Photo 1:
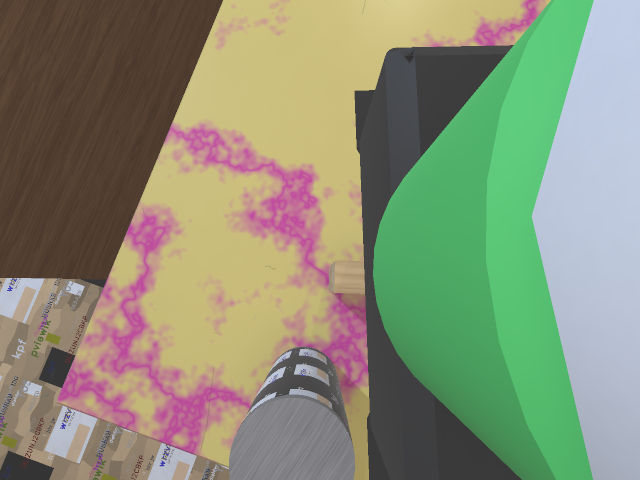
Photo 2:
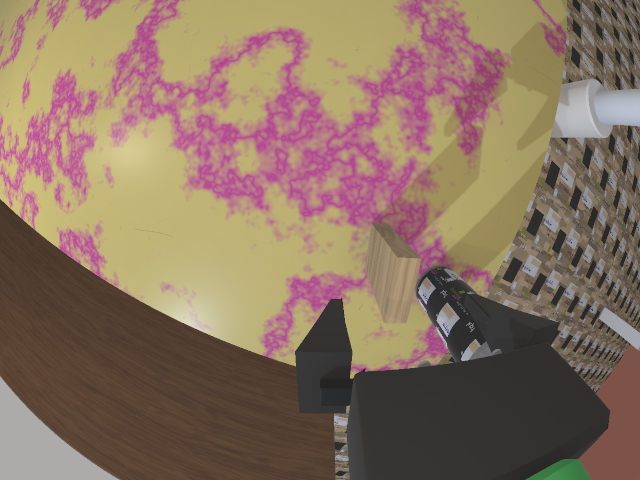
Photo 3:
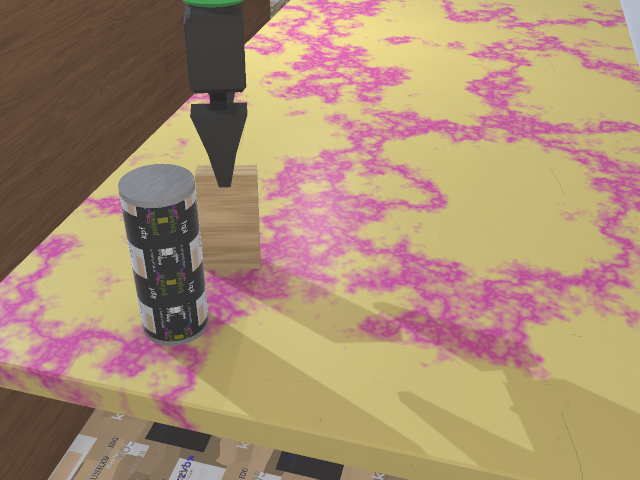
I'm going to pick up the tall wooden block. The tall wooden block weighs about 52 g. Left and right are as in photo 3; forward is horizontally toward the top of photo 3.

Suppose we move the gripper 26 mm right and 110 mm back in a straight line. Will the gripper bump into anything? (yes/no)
no
